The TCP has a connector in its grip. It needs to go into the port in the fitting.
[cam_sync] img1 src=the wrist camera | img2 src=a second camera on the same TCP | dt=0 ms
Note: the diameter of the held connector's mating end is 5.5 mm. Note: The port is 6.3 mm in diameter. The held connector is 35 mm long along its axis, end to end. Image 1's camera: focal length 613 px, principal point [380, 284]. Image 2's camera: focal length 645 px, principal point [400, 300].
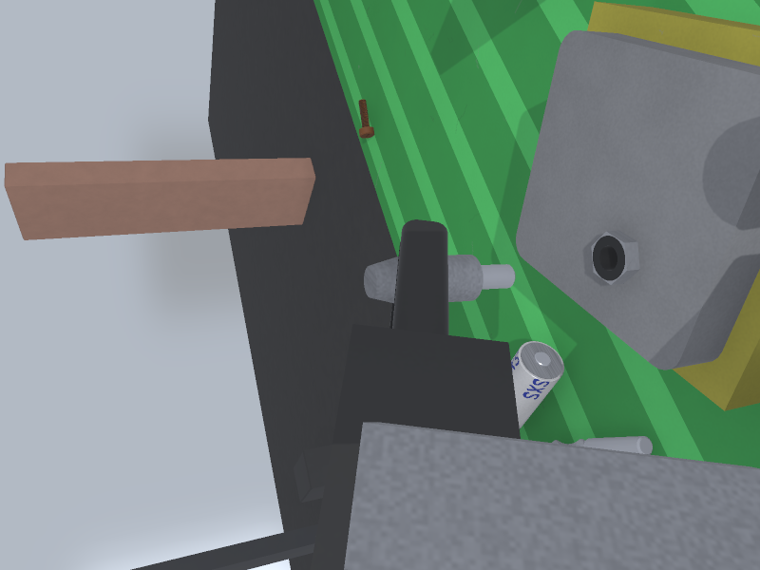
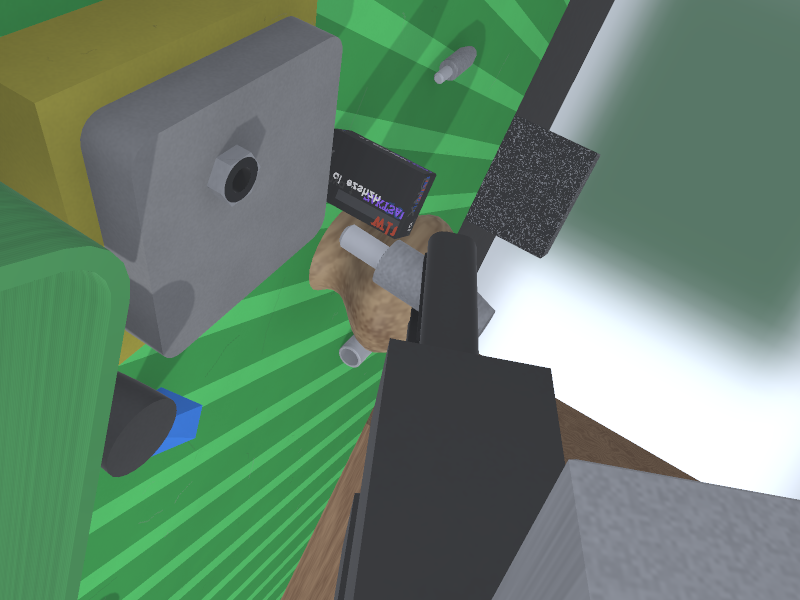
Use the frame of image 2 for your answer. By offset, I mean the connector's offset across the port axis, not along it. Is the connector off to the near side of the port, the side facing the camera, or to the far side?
near
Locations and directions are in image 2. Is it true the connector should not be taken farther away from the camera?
No
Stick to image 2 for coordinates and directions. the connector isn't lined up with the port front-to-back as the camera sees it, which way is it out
forward, toward the camera
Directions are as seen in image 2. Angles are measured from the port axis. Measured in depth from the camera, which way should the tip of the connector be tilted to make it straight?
Away from the camera
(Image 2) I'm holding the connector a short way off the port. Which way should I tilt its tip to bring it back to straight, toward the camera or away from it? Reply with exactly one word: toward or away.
away
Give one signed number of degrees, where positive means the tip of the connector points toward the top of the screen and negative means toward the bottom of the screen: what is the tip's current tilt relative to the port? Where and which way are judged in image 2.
3
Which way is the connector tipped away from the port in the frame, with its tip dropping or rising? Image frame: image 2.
rising
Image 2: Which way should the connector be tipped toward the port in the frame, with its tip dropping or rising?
dropping
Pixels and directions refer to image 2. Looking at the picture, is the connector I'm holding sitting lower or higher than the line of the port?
higher
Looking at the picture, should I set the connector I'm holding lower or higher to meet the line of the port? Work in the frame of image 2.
lower
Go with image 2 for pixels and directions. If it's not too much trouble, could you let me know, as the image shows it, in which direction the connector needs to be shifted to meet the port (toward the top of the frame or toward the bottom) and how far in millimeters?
Toward the bottom of the frame, 0.8 mm
